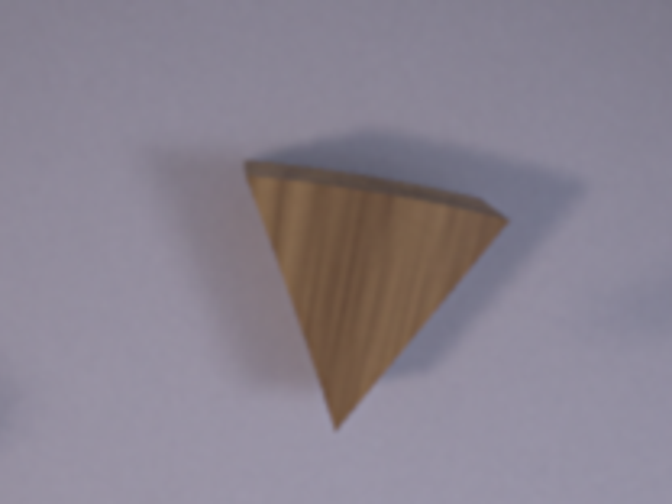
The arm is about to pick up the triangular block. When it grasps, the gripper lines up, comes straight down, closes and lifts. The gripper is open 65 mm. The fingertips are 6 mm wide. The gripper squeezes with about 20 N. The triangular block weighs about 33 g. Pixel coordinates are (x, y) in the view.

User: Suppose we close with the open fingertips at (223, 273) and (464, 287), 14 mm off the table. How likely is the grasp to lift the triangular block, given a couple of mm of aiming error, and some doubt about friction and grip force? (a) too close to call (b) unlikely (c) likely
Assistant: c
